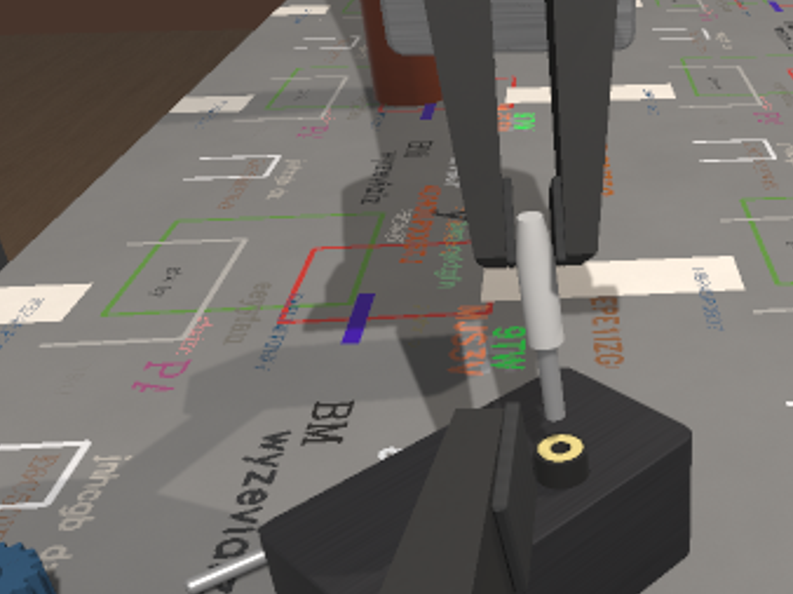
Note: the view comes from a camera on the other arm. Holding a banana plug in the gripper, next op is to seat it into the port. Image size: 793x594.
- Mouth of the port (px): (560, 447)
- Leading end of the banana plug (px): (555, 417)
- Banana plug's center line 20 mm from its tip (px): (544, 331)
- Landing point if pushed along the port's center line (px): (557, 448)
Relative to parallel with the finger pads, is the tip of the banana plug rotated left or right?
Right
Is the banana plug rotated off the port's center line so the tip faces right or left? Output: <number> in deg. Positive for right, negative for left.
3
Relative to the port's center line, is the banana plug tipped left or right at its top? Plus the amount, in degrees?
Left, 3 degrees
